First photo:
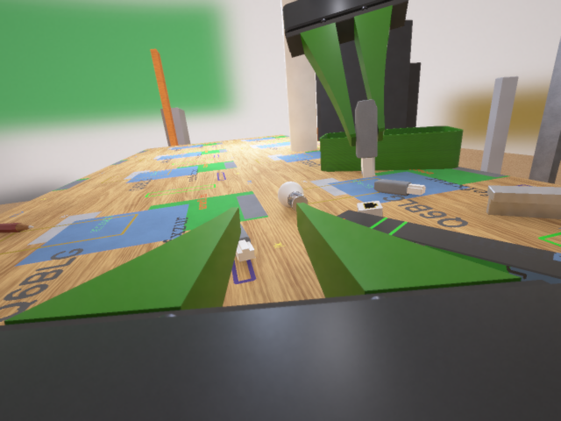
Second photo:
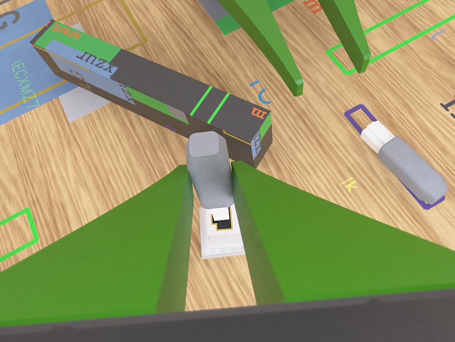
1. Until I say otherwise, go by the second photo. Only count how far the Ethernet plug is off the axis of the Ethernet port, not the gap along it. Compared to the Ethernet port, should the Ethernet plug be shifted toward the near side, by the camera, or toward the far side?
Toward the far side, 4 mm.
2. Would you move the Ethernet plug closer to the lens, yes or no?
No
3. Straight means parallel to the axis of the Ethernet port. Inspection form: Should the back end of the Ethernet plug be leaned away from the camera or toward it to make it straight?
The back end should be leaned 2.6° toward the camera.
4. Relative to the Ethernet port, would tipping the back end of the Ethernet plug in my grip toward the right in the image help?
Yes
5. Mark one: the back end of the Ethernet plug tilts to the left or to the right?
left
